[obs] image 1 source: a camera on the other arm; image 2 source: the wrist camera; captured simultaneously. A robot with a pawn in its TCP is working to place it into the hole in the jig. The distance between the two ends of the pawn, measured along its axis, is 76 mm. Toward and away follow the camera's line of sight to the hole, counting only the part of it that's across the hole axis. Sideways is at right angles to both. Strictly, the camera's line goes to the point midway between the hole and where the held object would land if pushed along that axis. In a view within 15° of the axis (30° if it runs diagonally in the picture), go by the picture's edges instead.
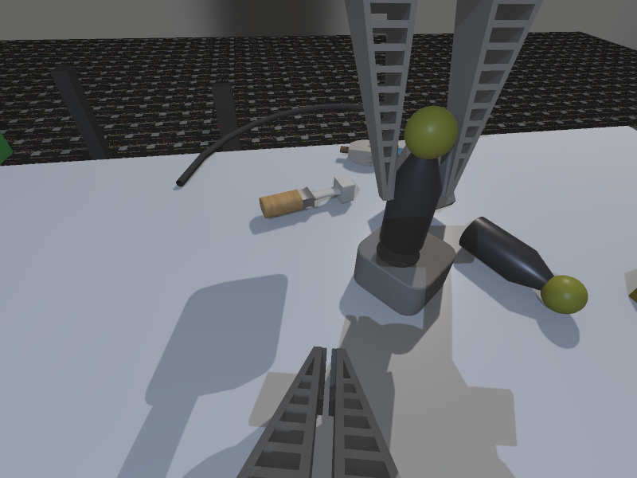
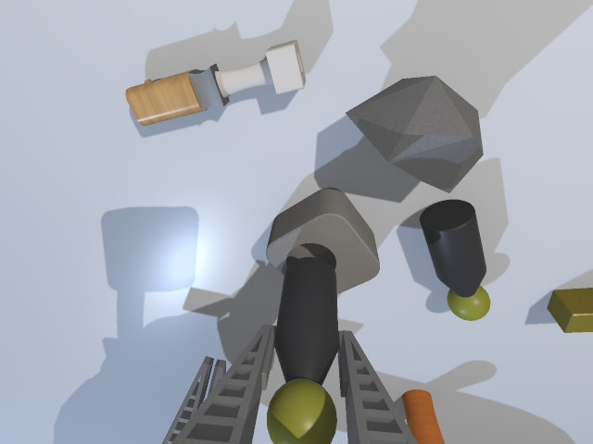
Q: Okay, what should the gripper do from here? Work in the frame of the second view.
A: It's lined up and straight, so guide it straight in.
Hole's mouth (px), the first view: [398, 251]
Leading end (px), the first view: [401, 239]
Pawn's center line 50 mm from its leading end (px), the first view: [422, 162]
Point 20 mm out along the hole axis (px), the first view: [404, 226]
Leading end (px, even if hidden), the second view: [310, 276]
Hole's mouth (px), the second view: [311, 262]
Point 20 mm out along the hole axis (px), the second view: [309, 292]
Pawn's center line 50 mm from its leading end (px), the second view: [304, 374]
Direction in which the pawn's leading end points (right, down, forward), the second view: [0.08, -0.56, 0.82]
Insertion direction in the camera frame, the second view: [0.08, -0.56, 0.82]
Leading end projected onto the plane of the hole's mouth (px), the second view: [311, 262]
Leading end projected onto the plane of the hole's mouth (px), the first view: [398, 251]
